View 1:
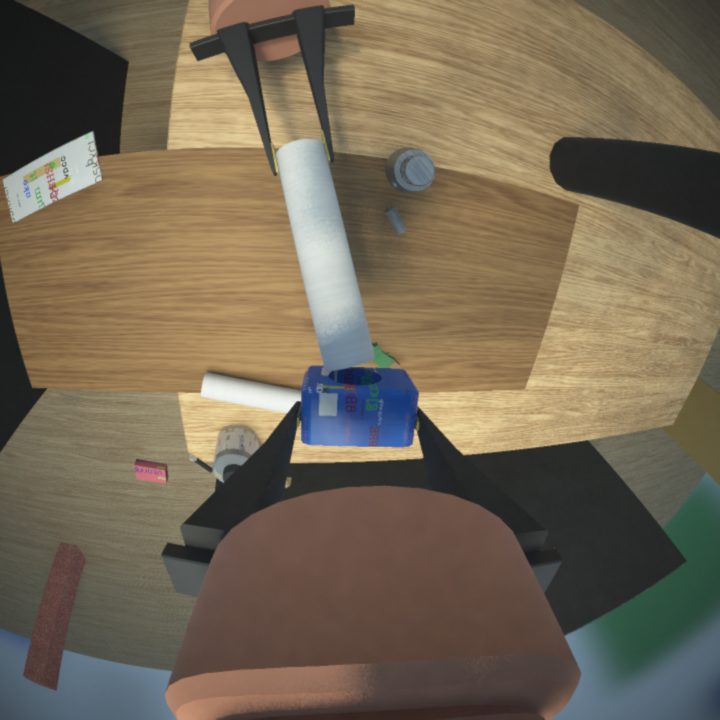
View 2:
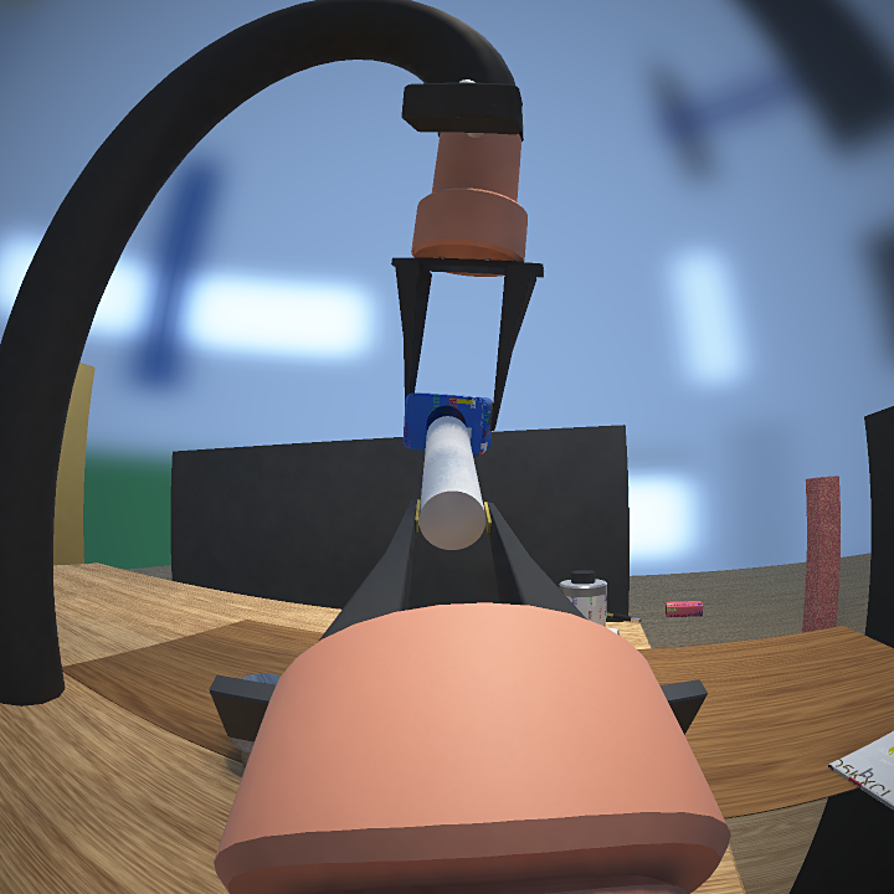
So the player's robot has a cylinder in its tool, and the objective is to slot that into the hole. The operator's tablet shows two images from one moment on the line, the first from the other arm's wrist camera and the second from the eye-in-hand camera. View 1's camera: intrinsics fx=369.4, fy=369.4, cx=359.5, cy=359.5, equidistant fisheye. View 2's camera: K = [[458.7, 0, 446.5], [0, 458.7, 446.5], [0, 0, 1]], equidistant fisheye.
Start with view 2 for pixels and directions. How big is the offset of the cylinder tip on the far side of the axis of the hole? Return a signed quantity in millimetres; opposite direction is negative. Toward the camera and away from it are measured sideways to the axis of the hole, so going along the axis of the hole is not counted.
-0.2
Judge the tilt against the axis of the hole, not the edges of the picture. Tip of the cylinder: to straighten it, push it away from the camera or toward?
Toward
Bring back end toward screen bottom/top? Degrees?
Toward screen top, 15°
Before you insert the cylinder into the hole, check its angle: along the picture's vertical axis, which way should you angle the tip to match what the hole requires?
Down
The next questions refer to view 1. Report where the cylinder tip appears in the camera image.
(350, 364)
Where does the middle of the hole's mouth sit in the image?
(355, 376)
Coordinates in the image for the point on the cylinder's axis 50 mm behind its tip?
(328, 274)
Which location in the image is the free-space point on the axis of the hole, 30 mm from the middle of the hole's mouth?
(358, 320)
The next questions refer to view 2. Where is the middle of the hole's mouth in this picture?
(446, 426)
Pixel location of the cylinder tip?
(447, 436)
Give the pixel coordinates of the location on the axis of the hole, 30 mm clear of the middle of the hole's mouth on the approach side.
(433, 429)
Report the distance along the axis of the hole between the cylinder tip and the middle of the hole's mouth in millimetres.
4.8 mm
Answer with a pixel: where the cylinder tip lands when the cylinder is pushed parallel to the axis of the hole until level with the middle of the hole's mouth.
(449, 435)
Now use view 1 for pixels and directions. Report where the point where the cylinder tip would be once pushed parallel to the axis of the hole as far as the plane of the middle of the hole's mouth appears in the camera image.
(349, 372)
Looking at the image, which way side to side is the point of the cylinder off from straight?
Right
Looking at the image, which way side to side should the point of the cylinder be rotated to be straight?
Left
